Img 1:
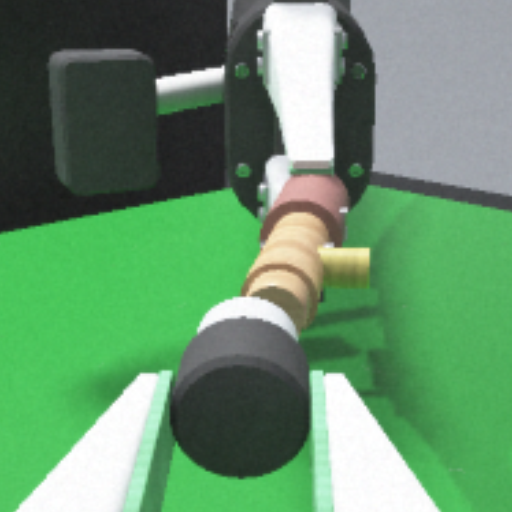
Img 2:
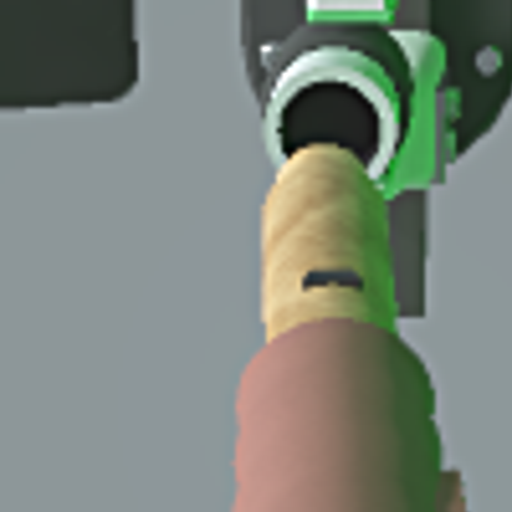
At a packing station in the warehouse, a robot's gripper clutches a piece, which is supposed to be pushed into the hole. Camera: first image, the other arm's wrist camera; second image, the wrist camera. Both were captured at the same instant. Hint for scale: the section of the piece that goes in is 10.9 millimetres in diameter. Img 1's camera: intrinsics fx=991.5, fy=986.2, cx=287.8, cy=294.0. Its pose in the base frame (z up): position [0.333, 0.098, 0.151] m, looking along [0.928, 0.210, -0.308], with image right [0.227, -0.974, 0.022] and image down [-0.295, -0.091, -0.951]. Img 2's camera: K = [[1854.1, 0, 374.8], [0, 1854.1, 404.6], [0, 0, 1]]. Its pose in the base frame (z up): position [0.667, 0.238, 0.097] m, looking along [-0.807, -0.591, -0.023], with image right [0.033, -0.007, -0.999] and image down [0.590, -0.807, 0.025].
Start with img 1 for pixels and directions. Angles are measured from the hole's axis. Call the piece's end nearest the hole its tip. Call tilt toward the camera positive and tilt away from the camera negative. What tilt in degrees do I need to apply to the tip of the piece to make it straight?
-4.9°
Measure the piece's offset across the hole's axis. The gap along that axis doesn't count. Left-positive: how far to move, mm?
3.8 mm
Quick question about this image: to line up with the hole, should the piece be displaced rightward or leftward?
It should be displaced leftward.
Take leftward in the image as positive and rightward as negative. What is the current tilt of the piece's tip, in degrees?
5.9°
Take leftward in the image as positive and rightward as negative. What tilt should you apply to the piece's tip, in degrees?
-5.9°
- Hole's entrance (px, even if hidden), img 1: [247, 344]
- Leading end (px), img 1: [273, 316]
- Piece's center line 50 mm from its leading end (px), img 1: [299, 242]
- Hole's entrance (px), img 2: [329, 131]
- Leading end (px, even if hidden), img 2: [323, 188]
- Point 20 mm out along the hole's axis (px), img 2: [317, 178]
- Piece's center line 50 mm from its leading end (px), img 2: [335, 397]
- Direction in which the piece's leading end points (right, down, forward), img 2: [-0.05, -0.48, 0.88]
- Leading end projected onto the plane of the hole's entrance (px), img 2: [330, 163]
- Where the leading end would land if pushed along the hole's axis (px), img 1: [272, 344]
